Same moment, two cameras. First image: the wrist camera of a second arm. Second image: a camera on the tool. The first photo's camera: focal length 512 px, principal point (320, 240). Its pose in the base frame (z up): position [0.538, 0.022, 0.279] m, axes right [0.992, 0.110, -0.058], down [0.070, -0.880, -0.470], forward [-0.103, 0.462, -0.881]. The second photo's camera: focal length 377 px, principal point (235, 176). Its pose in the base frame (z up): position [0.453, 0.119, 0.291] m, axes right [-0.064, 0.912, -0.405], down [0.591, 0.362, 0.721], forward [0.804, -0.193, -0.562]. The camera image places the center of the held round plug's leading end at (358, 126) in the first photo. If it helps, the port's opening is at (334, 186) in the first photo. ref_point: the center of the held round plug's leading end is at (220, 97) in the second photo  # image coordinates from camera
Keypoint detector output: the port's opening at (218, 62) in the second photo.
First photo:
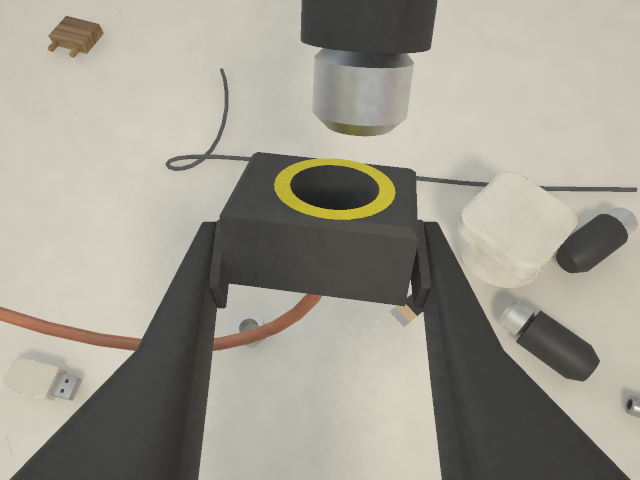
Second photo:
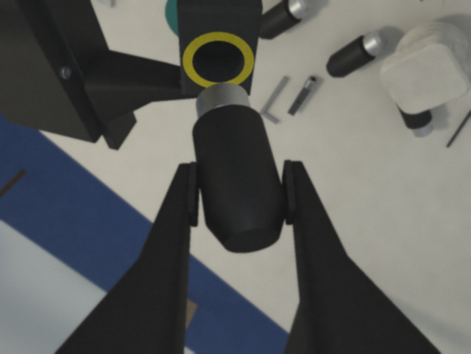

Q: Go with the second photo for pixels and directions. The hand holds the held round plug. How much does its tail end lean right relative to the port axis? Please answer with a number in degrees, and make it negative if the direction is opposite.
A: 7
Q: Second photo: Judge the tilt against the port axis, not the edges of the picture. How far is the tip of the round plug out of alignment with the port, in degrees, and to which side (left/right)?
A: 7 degrees, left
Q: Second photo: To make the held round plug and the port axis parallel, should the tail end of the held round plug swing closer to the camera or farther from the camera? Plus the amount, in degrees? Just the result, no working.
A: farther, 1 degree
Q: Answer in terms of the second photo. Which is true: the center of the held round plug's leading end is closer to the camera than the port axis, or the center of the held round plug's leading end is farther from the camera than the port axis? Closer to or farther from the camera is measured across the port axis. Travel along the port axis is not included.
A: farther
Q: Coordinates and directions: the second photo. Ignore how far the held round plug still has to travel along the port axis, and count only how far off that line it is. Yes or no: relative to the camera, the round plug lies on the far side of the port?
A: Yes
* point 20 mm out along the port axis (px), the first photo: (343, 83)
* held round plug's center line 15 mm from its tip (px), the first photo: (365, 36)
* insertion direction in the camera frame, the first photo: [-0.05, 0.81, 0.58]
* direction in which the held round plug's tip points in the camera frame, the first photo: [-0.05, 0.88, 0.47]
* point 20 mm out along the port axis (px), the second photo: (219, 108)
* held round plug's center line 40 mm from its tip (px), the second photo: (244, 206)
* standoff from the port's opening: 1.23 cm
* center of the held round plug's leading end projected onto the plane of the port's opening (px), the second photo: (220, 70)
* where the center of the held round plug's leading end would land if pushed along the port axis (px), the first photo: (352, 186)
